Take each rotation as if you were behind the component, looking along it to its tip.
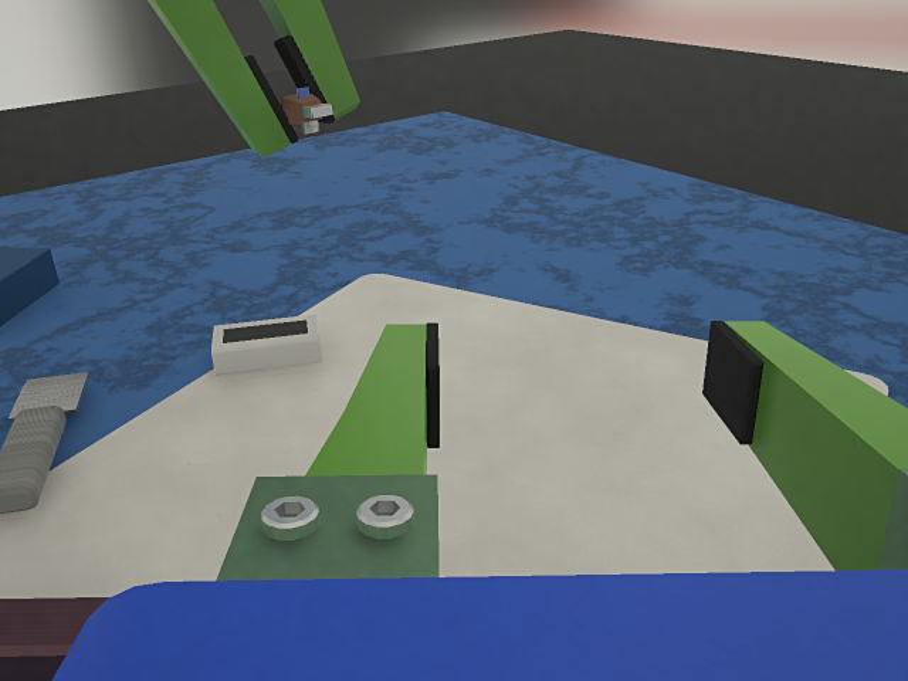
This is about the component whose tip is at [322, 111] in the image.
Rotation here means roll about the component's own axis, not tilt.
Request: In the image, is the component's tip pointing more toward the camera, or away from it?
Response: Toward
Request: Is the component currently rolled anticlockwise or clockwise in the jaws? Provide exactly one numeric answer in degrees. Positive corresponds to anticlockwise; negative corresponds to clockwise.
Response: 17
